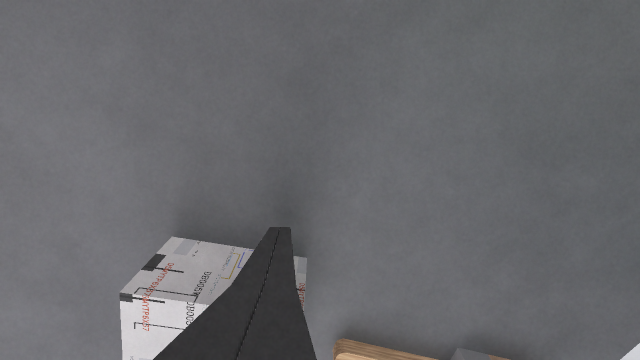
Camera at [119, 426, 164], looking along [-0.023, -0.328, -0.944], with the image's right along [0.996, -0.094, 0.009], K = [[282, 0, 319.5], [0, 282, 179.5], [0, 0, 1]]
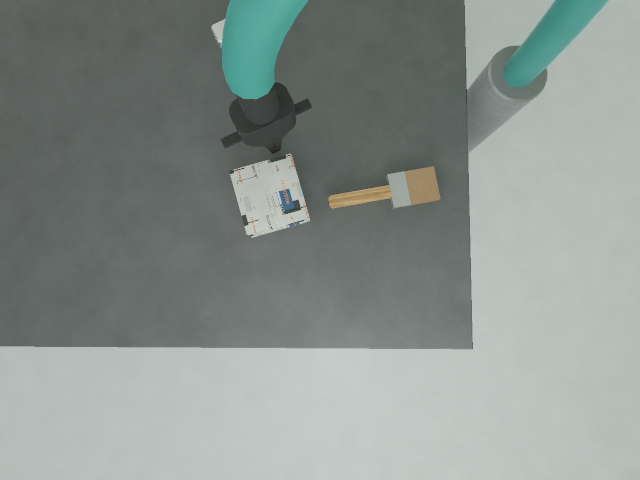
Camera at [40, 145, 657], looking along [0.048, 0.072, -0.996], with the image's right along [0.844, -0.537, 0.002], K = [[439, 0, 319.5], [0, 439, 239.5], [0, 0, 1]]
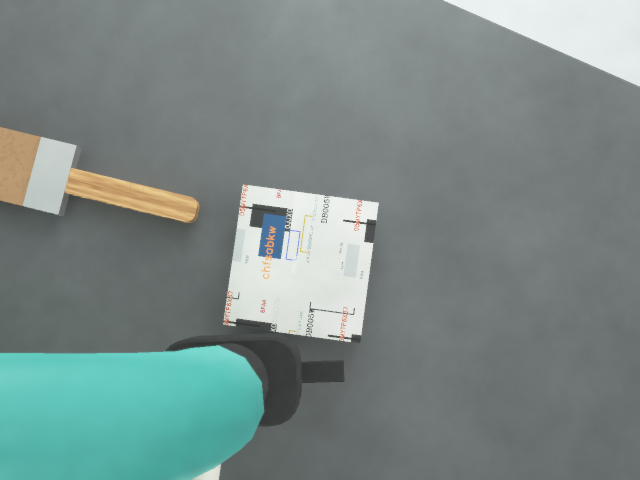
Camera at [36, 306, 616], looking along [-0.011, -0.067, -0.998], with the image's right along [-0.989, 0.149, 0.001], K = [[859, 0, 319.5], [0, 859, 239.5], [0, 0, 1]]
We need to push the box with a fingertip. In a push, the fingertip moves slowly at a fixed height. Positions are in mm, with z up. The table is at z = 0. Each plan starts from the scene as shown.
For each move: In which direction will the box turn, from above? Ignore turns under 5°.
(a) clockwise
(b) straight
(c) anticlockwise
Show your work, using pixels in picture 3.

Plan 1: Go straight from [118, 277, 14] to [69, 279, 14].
Center of mass: [302, 264]
Path: [197, 274] to [267, 266]
Looking along the push, its line passes 2 mm left of the center of mass.
That leaves almost no lever to turn it.
Answer: b

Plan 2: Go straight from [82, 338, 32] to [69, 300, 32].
Center of mass: [302, 264]
Path: [258, 354] to [269, 295]
Looking along the push, its line passes 18 mm left of the center of mass.
Pushing on the left turns it clockwise.
Answer: a

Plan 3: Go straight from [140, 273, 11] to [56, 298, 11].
Center of mass: [302, 264]
Path: [166, 273] to [290, 289]
Looking along the push, its line passes 18 mm right of the center of mass.
Pushing on the right turns it counterclockwise.
Answer: c

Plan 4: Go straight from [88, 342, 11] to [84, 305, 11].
Center of mass: [302, 264]
Path: [253, 359] to [252, 306]
Looking along the push, its line passes 36 mm left of the center of mass.
Pushing on the left turns it clockwise.
Answer: a

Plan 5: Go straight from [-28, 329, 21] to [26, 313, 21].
Center of mass: [302, 264]
Path: [415, 316] to [335, 305]
Looking along the push, its line passes 25 mm left of the center of mass.
Pushing on the left turns it clockwise.
Answer: a

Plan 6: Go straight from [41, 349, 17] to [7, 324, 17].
Center of mass: [302, 264]
Path: [321, 360] to [364, 317]
Looking along the push, its line passes 56 mm right of the center of mass.
Pushing on the right turns it counterclockwise.
Answer: c
